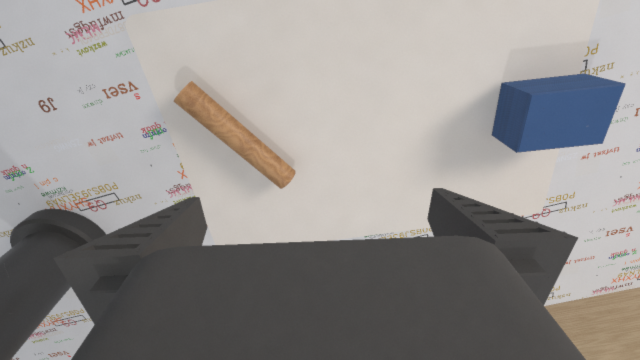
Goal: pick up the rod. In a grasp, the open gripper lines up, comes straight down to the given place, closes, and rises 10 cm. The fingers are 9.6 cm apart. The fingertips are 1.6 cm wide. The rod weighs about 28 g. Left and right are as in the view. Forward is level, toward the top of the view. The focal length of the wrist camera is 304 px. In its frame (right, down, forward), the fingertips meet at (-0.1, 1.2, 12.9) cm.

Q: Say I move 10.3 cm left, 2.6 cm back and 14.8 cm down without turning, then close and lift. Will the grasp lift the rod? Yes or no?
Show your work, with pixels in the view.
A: Open fingertips: (142, 139) and (252, 135)
Their height above the table: 1.2 cm
Way in: a finger hits the rod at (252, 146).
Answer: No

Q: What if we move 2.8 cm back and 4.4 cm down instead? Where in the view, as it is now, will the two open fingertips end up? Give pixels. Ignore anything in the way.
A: (235, 207) and (396, 201)

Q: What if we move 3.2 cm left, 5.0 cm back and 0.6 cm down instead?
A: (163, 285) and (348, 277)

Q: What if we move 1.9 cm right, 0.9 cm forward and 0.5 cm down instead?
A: (248, 187) and (472, 179)

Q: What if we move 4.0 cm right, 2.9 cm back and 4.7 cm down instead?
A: (302, 204) and (459, 198)
